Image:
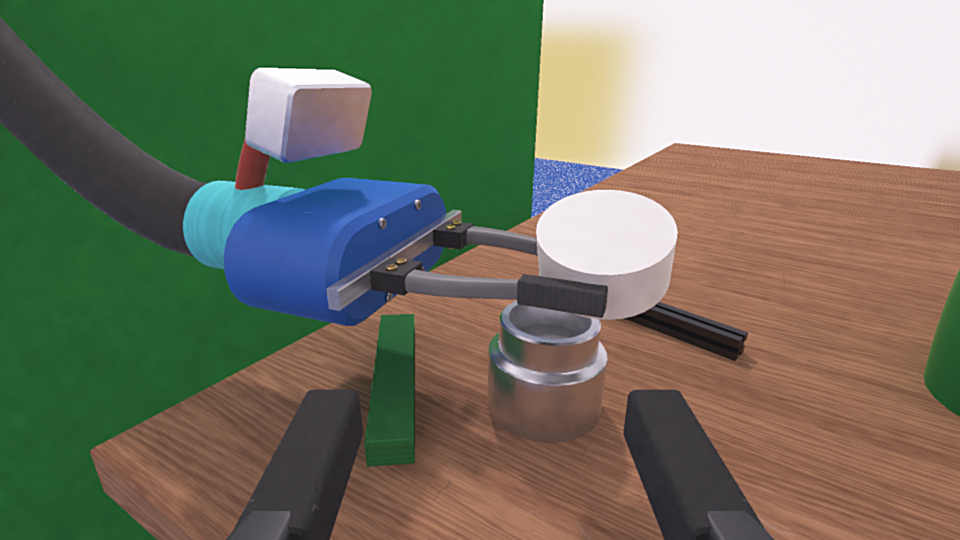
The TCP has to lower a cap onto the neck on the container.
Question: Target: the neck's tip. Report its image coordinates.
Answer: (549, 317)

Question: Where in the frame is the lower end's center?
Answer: (602, 273)

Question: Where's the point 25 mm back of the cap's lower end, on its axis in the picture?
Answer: (604, 229)

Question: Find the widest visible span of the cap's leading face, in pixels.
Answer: 130 px

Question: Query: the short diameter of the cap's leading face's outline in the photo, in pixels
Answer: 86 px

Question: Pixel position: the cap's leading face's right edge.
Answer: (669, 275)

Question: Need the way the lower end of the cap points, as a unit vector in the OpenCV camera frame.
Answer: [0.13, 0.74, 0.66]

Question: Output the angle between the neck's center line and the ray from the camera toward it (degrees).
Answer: 62°

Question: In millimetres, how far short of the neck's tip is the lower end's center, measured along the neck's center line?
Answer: 32 mm

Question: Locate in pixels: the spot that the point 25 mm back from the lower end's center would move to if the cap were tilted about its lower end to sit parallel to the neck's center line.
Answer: (609, 220)

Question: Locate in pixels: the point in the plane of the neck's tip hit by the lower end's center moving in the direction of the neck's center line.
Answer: (595, 334)

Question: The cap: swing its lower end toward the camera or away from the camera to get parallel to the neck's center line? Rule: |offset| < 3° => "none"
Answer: toward

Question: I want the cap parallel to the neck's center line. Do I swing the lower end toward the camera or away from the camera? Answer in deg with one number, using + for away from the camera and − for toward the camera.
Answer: -20

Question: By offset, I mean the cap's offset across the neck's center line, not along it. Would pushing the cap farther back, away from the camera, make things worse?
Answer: No

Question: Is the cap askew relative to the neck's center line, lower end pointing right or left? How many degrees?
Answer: right, 4°

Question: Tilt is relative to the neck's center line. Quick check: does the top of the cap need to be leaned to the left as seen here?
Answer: No.

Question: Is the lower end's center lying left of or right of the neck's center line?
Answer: right
